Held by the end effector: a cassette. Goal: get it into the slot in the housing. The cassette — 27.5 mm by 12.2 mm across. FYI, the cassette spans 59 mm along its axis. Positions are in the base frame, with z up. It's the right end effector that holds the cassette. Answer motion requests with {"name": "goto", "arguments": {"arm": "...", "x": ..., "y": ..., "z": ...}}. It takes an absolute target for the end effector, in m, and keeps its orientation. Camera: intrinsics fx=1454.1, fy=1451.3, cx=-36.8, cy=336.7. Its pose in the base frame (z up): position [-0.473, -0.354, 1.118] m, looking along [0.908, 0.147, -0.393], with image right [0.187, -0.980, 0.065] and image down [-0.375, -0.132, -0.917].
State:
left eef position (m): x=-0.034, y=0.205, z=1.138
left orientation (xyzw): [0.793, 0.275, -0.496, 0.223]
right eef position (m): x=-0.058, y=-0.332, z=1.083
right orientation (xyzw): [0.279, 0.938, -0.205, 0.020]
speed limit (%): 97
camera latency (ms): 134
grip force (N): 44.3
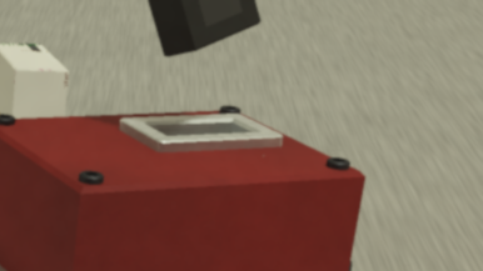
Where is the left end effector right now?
x=-0.034, y=0.205, z=1.138

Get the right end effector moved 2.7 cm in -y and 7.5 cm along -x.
{"name": "goto", "arguments": {"arm": "right", "x": -0.133, "y": -0.359, "z": 1.083}}
